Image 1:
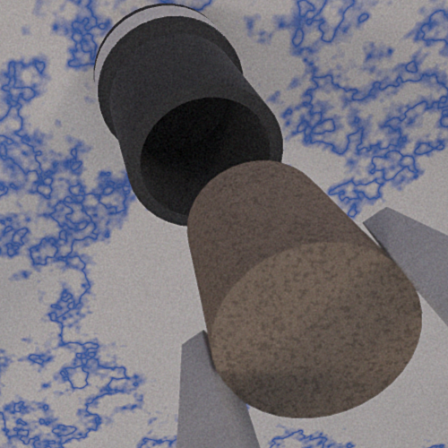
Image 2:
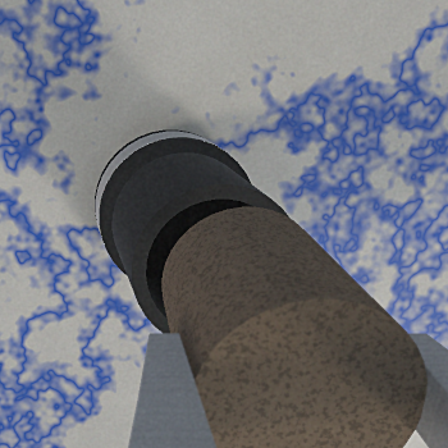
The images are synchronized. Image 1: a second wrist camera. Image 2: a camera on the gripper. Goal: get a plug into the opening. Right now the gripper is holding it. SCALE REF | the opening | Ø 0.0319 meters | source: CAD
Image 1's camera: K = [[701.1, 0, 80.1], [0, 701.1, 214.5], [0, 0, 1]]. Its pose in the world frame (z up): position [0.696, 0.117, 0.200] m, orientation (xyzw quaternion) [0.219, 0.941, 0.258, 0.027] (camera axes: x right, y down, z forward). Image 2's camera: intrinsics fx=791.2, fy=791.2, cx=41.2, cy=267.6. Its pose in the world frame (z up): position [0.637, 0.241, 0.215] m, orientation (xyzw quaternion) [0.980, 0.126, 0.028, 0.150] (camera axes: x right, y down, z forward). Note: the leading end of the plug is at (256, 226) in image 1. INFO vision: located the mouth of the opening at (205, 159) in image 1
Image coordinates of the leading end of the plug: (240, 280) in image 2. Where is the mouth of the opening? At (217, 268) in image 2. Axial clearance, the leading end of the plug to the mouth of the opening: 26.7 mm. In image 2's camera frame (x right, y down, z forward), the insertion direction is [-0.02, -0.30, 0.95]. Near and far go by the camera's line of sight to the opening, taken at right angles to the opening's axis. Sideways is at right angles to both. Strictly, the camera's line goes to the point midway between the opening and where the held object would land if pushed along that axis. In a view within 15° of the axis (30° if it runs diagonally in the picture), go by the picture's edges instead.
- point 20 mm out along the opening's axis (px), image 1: (224, 198)
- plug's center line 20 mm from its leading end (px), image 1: (281, 271)
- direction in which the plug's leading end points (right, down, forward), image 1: [0.00, -0.41, 0.91]
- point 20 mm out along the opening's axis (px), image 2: (240, 299)
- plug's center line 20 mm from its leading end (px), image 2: (267, 331)
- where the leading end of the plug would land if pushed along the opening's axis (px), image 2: (209, 242)
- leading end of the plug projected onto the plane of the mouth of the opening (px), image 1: (226, 170)
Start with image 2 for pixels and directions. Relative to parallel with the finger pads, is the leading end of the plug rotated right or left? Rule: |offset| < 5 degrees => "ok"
ok
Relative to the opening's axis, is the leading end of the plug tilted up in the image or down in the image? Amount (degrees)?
6.6 degrees up
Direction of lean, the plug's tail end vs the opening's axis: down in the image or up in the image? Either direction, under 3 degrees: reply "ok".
down
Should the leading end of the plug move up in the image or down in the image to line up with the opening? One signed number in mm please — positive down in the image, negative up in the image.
6.1
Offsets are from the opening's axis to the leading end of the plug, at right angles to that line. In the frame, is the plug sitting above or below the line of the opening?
Above
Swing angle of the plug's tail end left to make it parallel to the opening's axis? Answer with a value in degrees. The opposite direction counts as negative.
-1.0
